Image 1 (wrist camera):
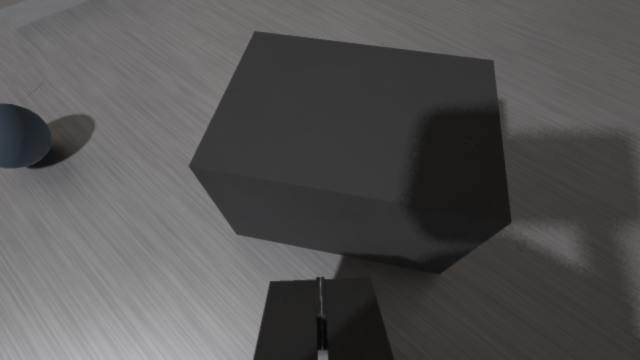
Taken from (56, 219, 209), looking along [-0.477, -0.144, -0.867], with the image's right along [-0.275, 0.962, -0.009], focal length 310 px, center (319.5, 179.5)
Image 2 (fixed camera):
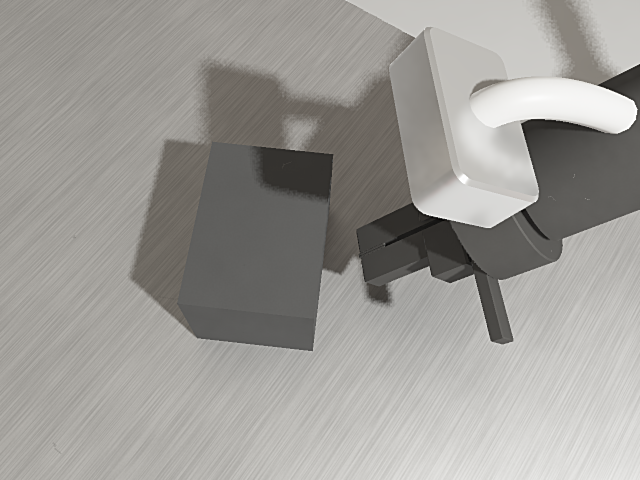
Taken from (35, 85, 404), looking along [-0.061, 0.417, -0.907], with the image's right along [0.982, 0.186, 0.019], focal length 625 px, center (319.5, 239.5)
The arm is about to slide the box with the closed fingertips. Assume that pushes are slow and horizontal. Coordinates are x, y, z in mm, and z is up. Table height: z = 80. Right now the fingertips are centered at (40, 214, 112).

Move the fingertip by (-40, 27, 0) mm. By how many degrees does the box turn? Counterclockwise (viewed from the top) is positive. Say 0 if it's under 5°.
25
